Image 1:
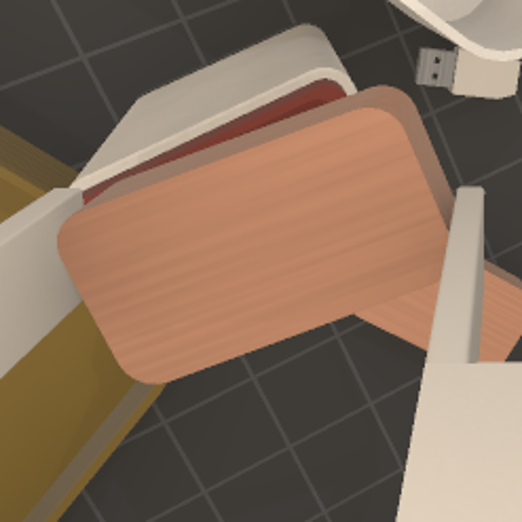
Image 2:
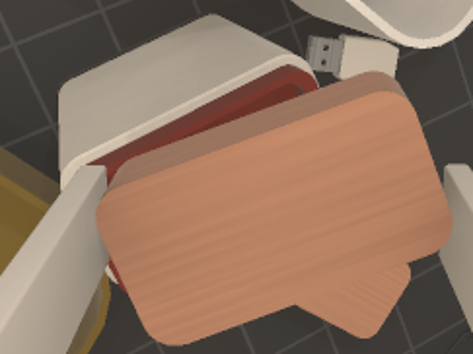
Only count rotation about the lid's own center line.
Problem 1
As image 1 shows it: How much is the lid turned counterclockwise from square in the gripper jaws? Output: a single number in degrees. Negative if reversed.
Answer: 21.3
